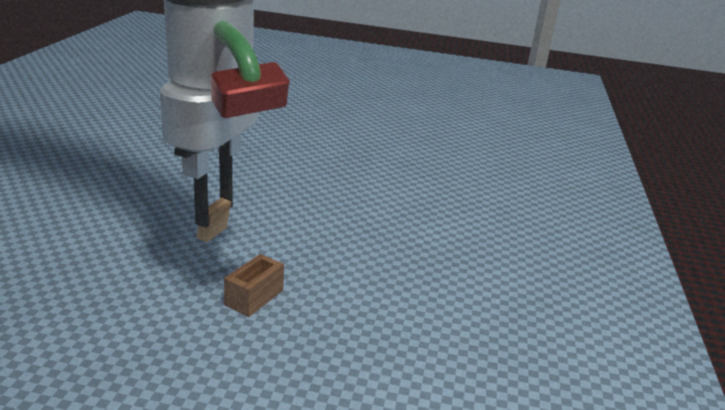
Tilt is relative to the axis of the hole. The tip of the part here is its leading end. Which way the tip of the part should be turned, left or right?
It should be turned to the right.
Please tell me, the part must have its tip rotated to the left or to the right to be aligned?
To the right.
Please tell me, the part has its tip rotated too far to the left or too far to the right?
Too far to the left.
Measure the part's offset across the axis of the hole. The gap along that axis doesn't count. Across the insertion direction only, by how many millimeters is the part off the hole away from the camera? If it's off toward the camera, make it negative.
+24.2 mm
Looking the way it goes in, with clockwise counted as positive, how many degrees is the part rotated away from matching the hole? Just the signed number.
-10
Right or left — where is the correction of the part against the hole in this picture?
Right
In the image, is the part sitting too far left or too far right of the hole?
Left
